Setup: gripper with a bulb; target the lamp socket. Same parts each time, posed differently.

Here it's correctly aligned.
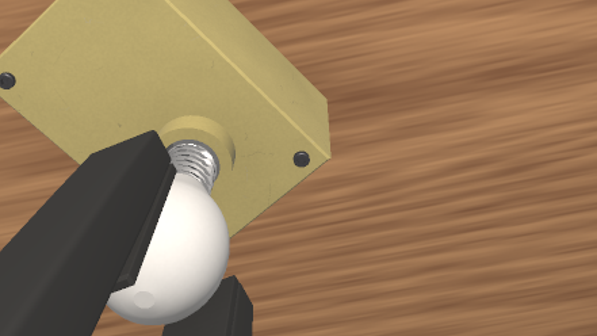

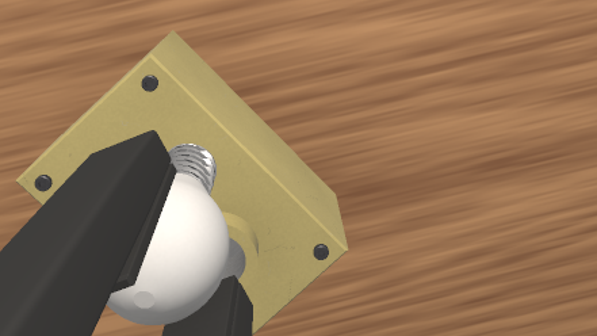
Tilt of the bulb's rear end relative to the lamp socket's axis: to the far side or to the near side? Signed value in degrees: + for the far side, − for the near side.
10
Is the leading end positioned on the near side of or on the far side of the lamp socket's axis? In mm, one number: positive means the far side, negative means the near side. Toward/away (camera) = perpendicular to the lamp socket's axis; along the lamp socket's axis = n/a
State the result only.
-25.9
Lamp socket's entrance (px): (217, 261)

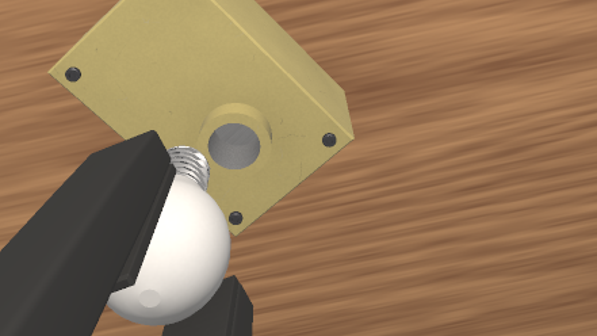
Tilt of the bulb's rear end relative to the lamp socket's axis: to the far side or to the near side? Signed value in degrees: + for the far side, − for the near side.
-1
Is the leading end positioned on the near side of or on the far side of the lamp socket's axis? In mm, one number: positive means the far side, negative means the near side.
-3.4
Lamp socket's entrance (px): (234, 146)

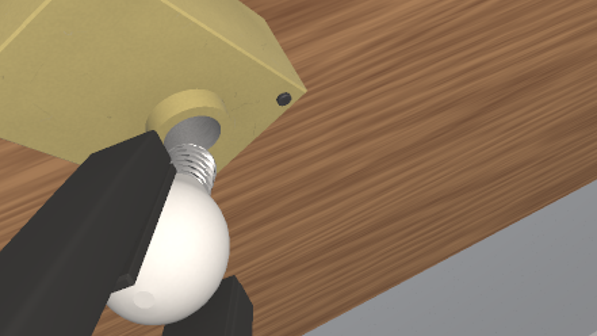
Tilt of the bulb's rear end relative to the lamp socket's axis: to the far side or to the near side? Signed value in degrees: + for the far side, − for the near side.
-26
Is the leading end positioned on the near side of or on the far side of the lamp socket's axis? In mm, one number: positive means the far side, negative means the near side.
1.9
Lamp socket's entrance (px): (192, 137)

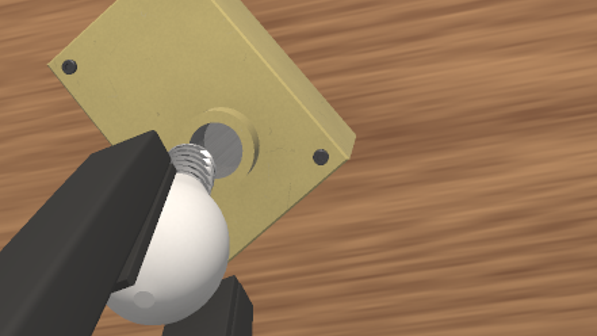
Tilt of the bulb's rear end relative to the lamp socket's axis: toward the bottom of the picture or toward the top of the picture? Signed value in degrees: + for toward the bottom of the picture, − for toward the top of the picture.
19
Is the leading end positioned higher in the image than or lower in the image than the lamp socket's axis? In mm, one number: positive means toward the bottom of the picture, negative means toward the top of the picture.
1.6
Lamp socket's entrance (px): (215, 150)
